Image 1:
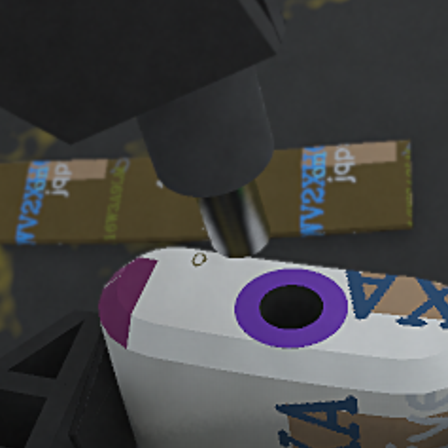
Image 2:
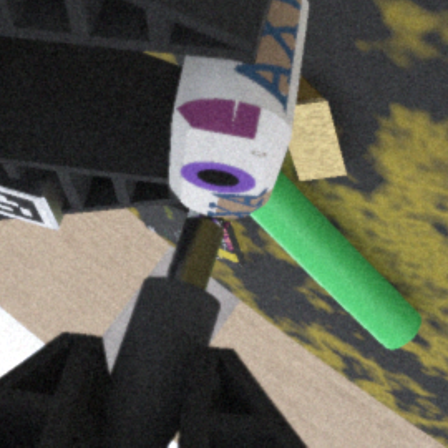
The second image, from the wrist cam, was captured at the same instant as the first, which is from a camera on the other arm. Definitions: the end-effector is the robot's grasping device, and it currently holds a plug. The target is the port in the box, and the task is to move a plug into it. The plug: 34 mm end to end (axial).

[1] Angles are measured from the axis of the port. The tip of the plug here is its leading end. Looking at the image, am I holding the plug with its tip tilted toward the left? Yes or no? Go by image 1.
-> No
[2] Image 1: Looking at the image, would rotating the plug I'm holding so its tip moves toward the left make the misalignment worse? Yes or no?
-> No
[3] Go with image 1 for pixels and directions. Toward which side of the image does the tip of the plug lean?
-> Right
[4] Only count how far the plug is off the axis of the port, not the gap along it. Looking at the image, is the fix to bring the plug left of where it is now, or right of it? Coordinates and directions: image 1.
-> The fix is to bring it right.
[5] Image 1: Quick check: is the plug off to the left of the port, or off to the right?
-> It's off to the left.
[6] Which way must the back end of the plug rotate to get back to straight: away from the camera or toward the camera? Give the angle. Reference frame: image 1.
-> Away from the camera, 6°
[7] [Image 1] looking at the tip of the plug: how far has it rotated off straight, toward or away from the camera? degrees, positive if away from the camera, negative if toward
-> +6°
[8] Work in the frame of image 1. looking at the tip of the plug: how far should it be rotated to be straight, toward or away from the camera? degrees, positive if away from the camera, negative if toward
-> -6°
